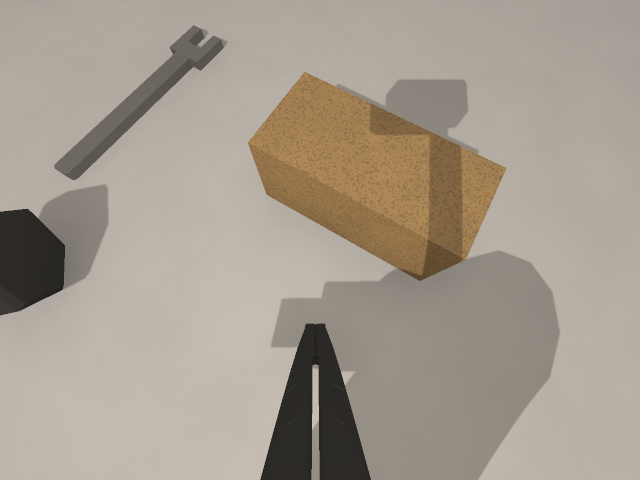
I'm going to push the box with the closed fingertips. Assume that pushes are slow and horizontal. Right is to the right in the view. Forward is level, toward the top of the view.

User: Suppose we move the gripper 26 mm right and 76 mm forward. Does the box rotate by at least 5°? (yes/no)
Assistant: no

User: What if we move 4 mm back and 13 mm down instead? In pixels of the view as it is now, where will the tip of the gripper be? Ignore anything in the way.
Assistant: (315, 334)

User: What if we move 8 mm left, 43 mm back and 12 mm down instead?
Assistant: (301, 407)

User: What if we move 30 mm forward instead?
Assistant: (315, 275)
